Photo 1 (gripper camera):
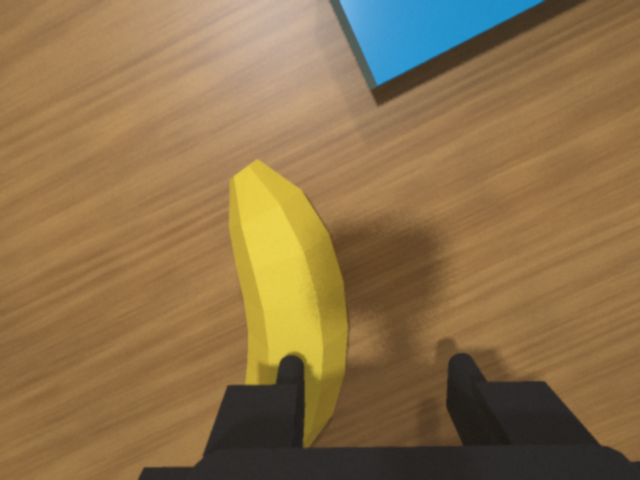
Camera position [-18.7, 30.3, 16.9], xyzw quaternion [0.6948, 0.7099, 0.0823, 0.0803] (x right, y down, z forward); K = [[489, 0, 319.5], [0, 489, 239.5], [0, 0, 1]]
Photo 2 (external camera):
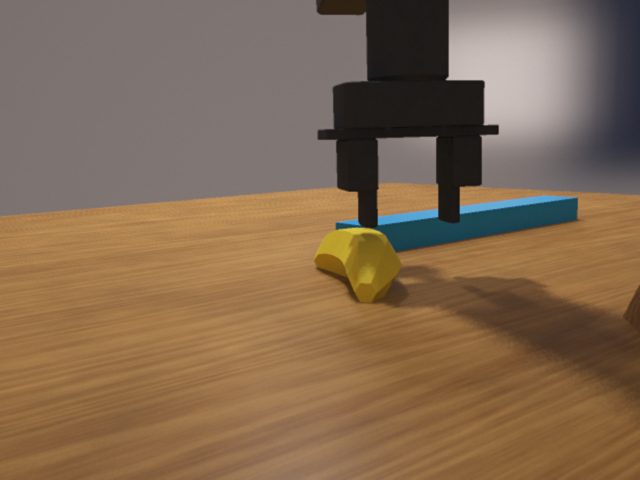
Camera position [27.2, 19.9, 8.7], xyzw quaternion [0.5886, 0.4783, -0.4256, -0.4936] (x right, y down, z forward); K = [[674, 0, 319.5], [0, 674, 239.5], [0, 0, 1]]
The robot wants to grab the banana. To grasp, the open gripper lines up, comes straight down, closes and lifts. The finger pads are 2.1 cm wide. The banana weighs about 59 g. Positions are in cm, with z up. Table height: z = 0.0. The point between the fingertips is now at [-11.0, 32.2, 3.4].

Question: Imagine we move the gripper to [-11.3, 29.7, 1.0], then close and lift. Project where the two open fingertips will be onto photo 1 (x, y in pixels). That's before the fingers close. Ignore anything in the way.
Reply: [236, 341] and [359, 340]

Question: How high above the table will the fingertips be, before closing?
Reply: 1.0 cm

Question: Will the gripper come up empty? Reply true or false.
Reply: false

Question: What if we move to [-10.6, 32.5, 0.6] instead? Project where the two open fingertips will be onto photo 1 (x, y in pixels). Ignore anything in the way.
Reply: [317, 355] and [435, 354]

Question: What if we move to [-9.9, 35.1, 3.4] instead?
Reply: [398, 420] and [536, 418]

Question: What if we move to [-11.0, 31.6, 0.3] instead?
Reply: [290, 340] and [407, 338]

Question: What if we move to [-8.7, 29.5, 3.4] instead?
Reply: [220, 449] and [356, 447]

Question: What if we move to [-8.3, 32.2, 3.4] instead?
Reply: [303, 461] and [439, 459]
